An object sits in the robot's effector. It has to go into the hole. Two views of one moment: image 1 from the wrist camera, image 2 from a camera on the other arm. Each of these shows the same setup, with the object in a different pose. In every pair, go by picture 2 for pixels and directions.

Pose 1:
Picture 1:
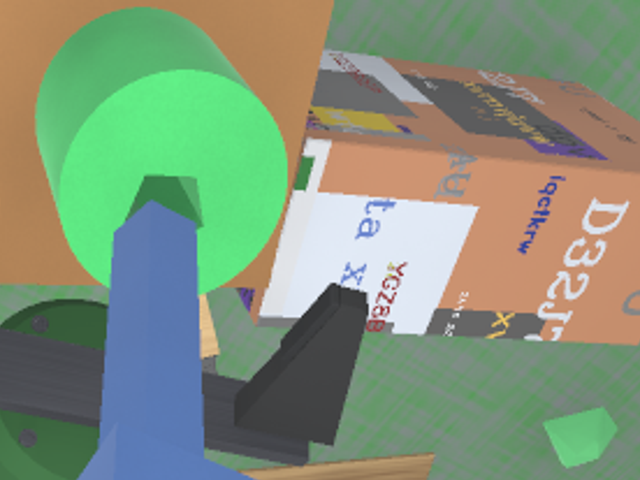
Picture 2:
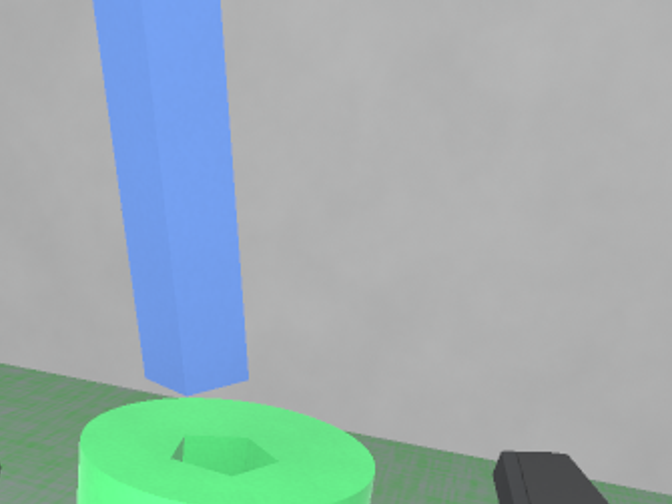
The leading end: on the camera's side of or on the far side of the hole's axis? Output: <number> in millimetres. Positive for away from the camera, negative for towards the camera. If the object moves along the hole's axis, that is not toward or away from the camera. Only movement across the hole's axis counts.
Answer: -0.8
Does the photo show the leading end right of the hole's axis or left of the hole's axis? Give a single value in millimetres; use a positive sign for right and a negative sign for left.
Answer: -4.9
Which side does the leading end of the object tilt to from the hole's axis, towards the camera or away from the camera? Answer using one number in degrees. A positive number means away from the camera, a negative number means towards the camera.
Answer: +8
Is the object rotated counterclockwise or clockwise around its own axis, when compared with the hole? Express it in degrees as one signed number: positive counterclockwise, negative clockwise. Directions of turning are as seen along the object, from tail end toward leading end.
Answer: -21
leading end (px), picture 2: [200, 371]

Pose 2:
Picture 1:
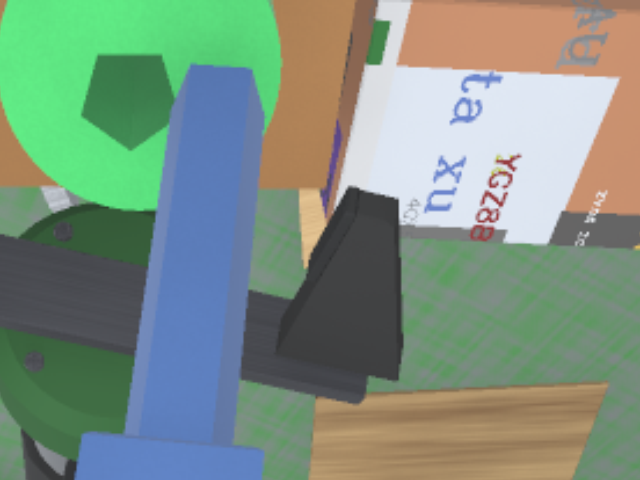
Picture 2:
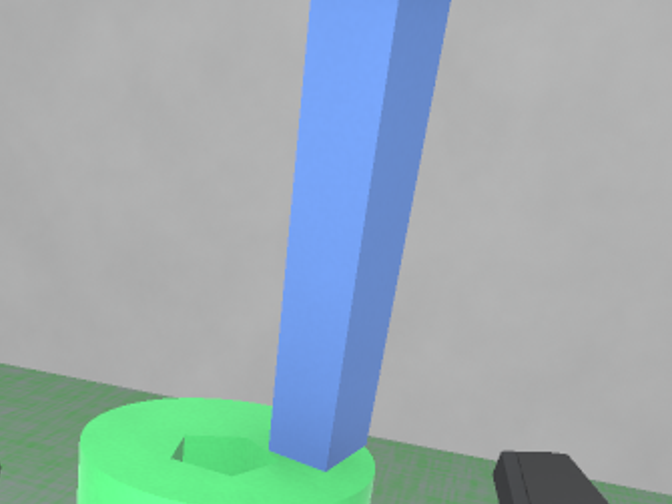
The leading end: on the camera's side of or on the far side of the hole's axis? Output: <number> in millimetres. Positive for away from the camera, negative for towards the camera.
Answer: +5.0
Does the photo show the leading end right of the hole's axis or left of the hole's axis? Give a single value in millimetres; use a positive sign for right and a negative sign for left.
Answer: +14.6
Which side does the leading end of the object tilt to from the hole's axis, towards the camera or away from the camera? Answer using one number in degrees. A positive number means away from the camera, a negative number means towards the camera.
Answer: +20
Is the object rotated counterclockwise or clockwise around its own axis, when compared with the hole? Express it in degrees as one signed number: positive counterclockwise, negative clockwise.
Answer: 0
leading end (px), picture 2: [314, 437]

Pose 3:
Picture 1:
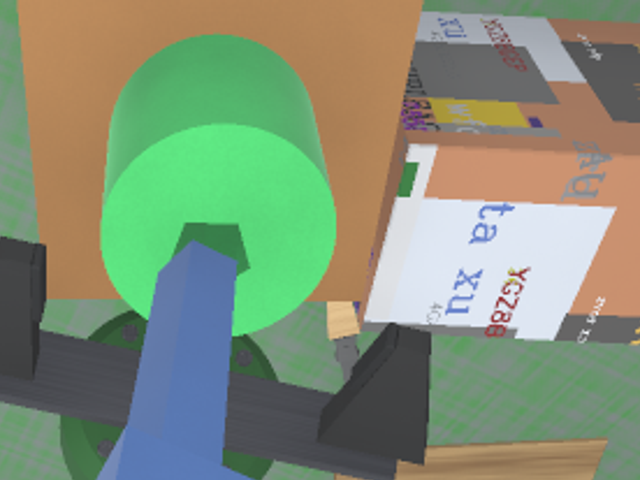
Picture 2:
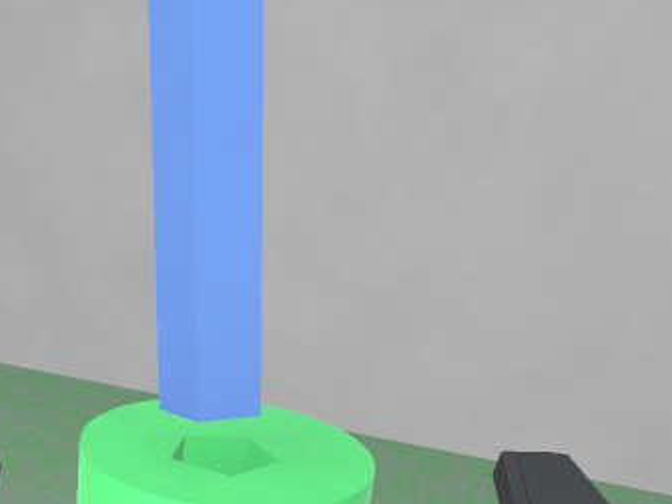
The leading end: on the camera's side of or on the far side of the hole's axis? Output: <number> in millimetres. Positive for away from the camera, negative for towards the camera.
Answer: -0.9
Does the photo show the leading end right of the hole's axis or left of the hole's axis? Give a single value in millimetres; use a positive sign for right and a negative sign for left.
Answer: -2.2
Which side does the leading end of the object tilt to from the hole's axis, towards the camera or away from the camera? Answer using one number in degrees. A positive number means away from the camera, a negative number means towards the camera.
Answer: -4
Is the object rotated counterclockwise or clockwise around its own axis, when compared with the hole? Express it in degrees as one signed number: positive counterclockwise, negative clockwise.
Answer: -24
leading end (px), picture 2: [214, 408]

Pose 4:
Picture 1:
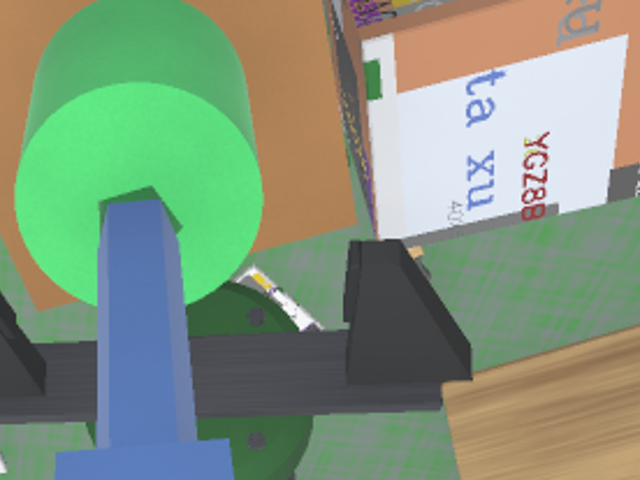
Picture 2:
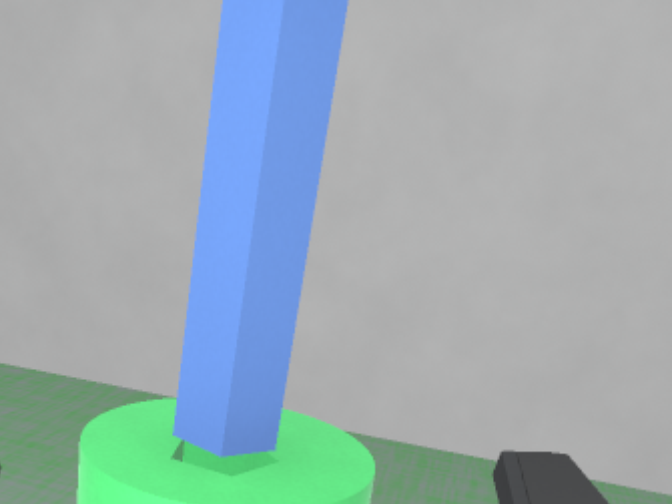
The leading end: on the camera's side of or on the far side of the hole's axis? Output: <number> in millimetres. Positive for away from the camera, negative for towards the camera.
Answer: +0.1
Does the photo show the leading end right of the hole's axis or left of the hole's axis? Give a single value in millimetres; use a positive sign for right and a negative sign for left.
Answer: +0.1
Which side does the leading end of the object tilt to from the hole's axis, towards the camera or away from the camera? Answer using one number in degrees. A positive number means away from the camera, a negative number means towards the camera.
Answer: +1
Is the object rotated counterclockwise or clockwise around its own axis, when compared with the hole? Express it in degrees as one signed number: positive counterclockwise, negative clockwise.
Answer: -13
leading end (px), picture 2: [225, 436]

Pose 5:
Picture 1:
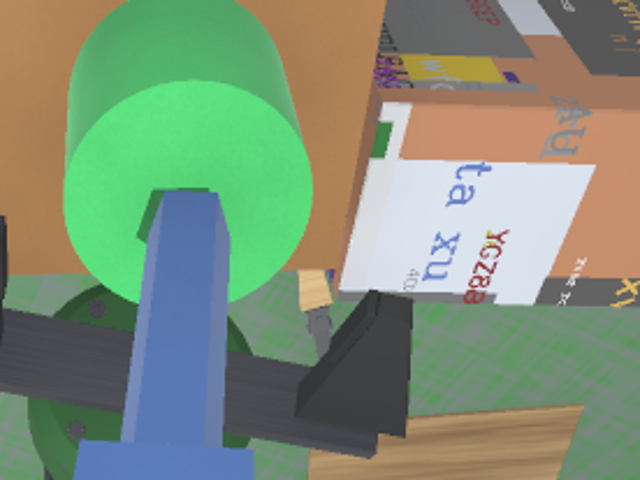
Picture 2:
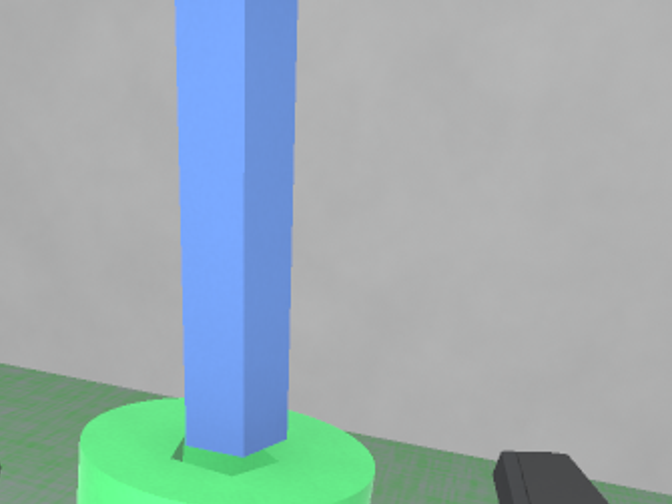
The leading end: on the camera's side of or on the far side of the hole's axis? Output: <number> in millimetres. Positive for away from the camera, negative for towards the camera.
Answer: +1.6
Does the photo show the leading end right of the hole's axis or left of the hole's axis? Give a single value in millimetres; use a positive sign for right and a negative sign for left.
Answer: +1.6
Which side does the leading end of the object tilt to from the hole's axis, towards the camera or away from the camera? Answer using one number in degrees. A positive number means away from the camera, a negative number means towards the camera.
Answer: +2
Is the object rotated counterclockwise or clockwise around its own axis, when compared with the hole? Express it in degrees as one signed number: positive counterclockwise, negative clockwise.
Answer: 0
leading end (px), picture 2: [234, 436]
